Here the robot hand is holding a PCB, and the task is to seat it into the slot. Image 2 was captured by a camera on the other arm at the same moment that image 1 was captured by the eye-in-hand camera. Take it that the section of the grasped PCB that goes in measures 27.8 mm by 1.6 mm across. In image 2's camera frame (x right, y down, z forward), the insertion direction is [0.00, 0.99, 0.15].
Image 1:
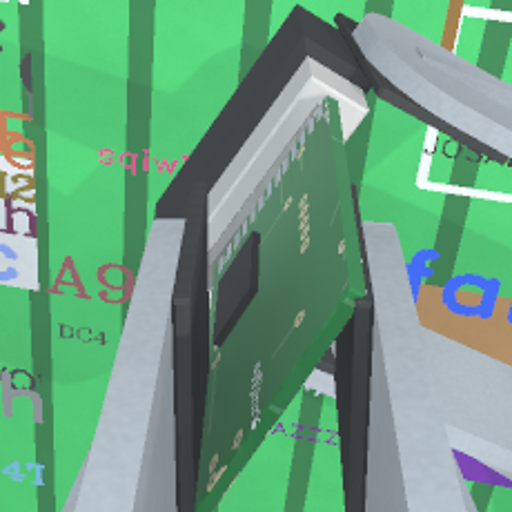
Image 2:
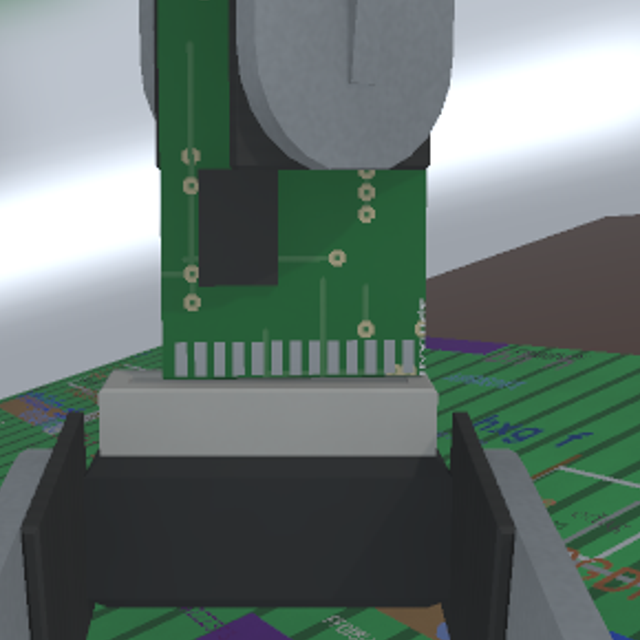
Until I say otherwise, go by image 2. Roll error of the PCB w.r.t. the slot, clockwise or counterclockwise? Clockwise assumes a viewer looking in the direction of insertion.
counterclockwise
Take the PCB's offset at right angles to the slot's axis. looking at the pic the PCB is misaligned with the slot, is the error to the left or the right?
to the right
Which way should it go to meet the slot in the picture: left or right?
Left
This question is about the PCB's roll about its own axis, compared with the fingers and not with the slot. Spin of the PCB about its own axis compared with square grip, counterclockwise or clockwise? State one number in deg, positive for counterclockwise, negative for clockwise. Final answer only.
-30
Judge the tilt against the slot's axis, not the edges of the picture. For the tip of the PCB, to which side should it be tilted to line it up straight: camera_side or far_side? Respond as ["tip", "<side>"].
["tip", "far_side"]
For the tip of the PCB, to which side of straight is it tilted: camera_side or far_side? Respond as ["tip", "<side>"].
["tip", "camera_side"]
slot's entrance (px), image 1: x=262, y=201
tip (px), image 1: x=274, y=185
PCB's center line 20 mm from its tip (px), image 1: x=273, y=271
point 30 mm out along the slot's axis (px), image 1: x=271, y=352
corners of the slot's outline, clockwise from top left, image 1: x=317, y=105, x=338, y=118, x=209, y=290, x=189, y=279
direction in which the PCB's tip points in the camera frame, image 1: [0.03, -0.30, 0.95]
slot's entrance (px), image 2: x=268, y=378
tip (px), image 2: x=293, y=377
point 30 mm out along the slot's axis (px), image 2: x=268, y=92
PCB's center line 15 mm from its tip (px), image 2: x=293, y=236
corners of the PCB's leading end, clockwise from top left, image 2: x=163, y=377, x=421, y=373, x=424, y=376, x=162, y=380
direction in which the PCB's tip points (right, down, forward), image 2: [0.00, 1.00, 0.10]
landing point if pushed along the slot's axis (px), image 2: x=293, y=378
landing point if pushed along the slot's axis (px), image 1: x=274, y=185
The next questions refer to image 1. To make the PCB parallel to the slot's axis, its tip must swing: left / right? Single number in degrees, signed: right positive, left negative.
-3
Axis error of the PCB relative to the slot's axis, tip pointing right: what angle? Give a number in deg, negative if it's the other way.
3
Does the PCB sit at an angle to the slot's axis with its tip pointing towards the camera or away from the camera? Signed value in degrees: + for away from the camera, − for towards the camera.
2
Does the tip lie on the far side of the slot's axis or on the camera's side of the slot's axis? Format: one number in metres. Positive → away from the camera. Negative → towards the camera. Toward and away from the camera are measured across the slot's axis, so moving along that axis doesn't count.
-0.0021
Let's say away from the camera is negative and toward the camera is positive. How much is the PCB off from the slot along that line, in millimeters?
+2.1 mm
